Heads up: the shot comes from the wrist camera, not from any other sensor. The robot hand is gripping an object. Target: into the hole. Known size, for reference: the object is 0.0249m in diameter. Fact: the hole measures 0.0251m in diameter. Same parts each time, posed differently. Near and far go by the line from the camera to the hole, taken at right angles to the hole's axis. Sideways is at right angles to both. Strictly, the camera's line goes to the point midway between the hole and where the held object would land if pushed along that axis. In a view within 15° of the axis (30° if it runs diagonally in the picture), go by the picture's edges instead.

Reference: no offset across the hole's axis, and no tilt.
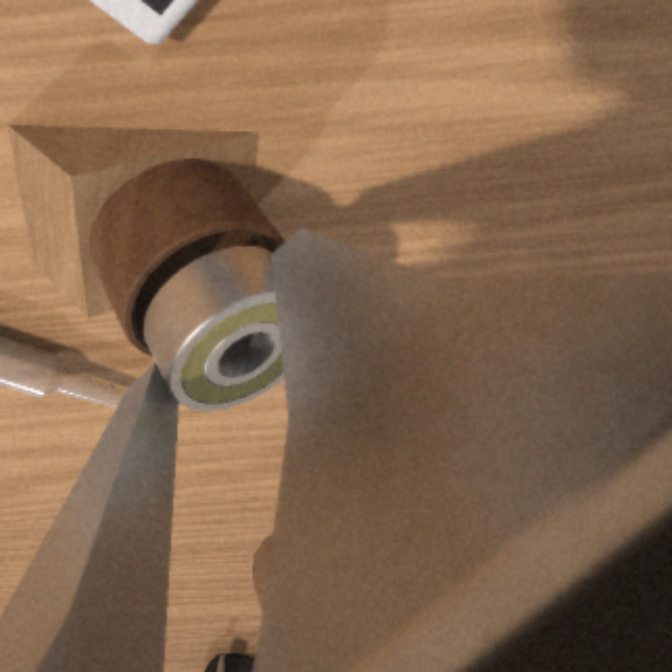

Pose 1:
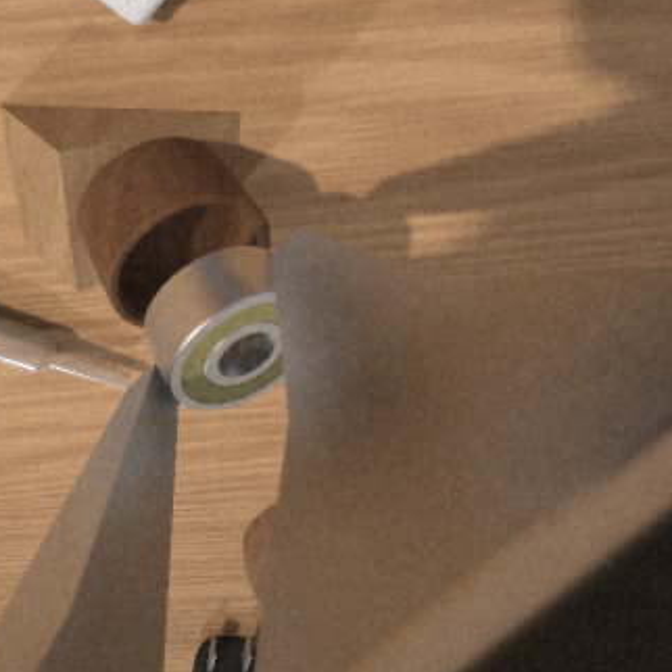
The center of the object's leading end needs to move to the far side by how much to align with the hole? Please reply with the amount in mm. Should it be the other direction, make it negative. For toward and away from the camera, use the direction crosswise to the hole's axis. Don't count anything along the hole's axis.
-0.1
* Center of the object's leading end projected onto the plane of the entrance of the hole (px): (193, 267)

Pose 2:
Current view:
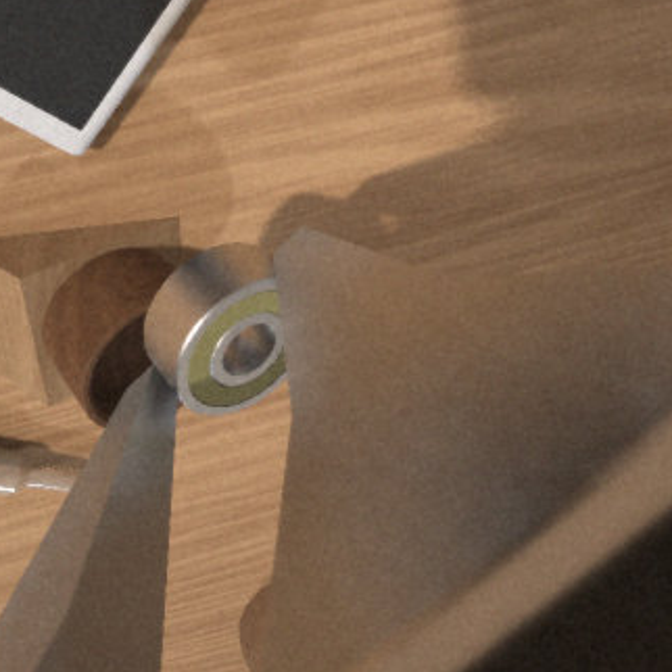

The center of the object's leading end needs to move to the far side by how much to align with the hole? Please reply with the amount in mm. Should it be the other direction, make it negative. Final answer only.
14.9
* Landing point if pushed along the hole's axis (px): (175, 271)

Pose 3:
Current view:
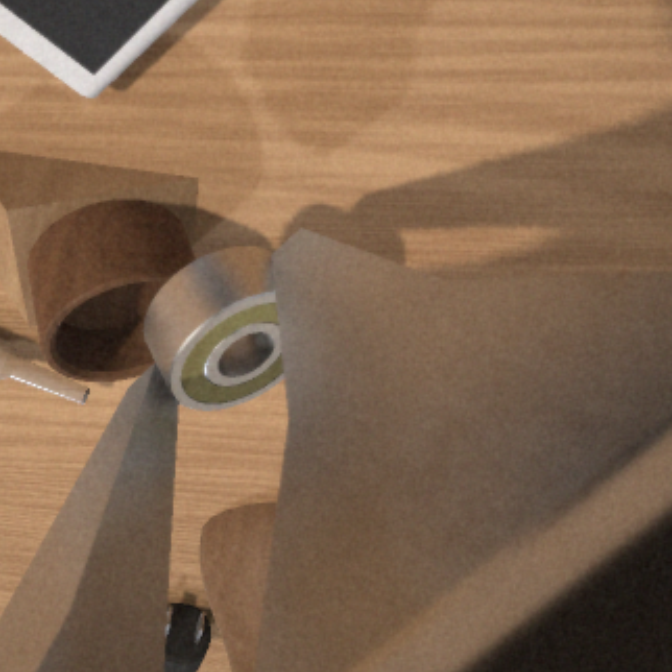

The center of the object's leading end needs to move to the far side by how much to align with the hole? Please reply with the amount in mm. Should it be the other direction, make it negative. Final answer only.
8.0
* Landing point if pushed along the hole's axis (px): (206, 278)

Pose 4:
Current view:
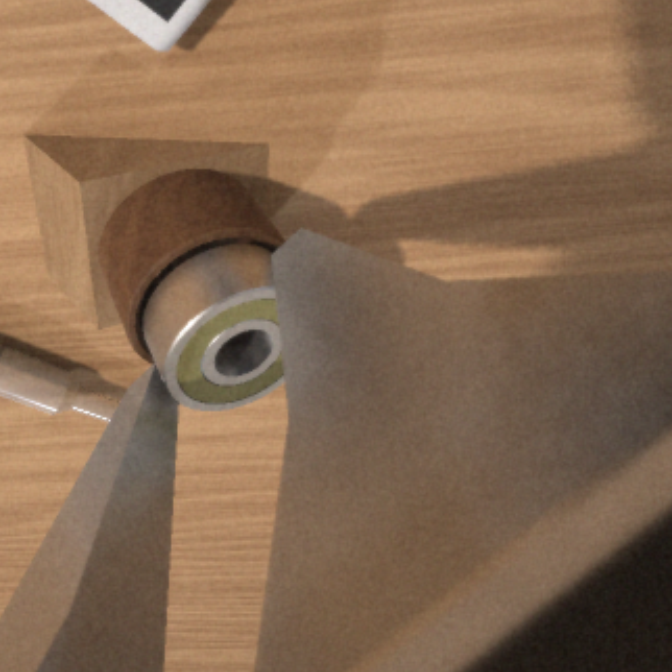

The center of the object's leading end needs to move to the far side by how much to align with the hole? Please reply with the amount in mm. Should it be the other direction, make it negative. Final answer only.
0.0
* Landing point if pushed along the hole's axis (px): (216, 305)

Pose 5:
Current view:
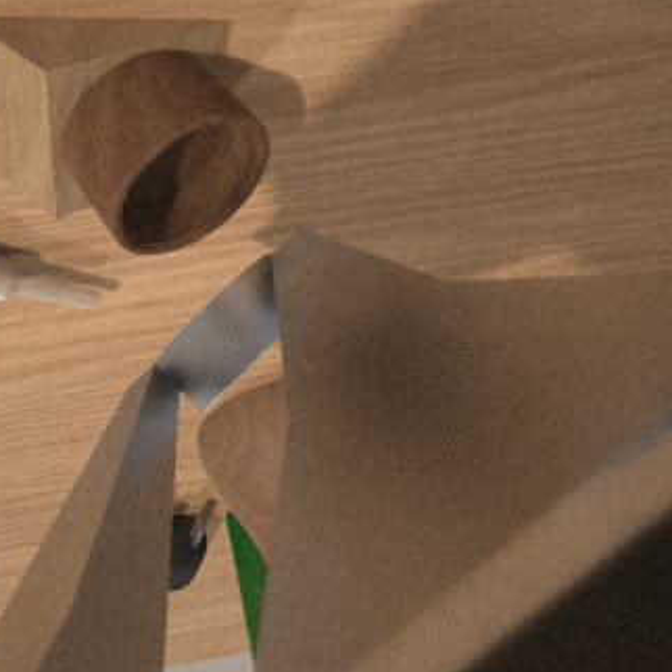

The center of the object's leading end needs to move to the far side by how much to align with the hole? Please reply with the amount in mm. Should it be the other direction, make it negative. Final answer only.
-7.6
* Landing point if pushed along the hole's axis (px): (166, 242)

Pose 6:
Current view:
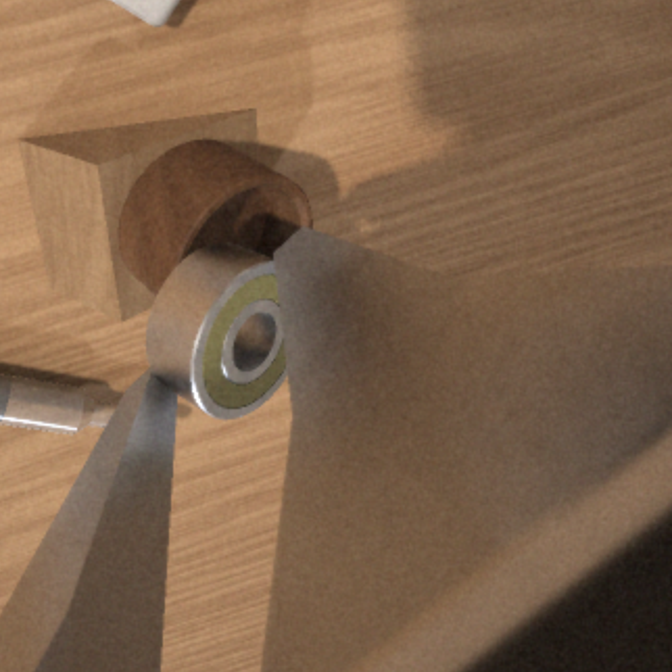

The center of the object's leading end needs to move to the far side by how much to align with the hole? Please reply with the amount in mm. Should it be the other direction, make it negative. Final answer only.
2.9
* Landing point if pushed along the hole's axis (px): (195, 307)

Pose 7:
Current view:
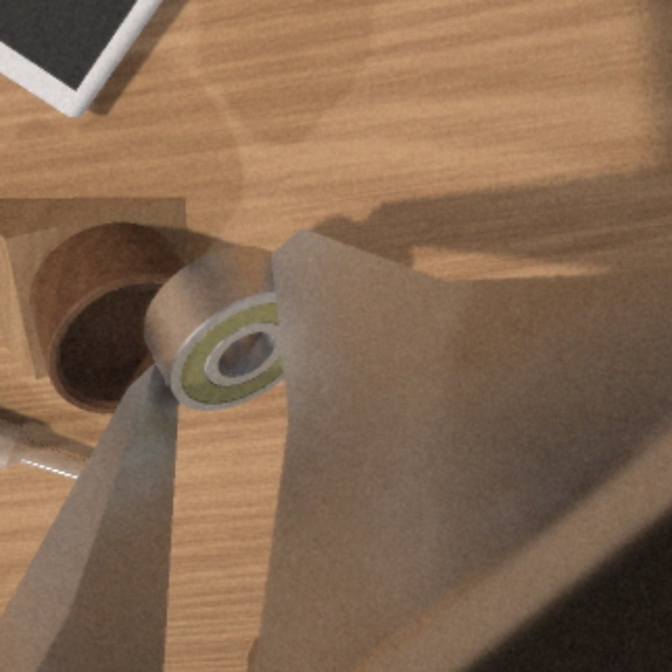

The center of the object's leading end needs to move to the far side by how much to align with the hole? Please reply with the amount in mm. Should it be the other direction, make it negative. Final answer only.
7.0
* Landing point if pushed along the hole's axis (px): (197, 276)
